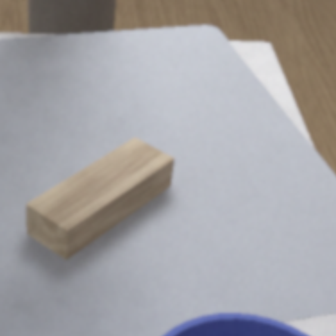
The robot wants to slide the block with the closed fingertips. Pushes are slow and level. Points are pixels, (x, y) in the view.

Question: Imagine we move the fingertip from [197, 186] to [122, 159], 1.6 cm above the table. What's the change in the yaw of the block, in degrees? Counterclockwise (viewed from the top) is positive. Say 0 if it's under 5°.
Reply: 30
